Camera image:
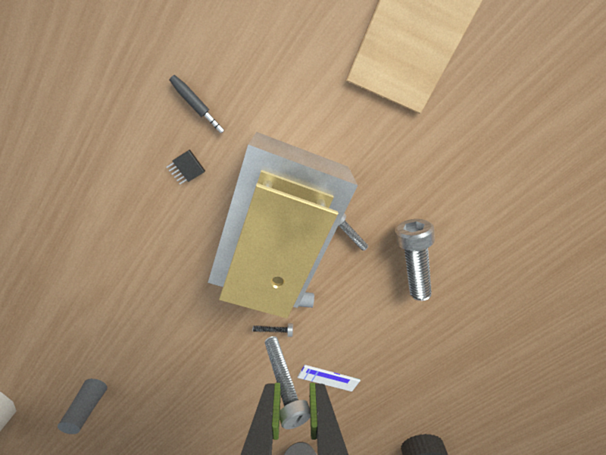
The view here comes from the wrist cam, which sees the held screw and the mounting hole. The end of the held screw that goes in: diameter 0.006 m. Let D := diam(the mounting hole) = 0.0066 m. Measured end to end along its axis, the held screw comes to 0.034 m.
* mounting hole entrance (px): x=277, y=282
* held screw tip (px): x=270, y=340
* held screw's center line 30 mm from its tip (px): x=293, y=409
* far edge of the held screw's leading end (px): x=270, y=344
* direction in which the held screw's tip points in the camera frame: [-0.34, -0.57, 0.75]
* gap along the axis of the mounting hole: 40 mm
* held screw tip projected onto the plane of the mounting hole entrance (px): x=276, y=283
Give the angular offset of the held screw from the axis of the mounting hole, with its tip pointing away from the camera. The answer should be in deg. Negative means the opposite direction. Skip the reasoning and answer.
-6
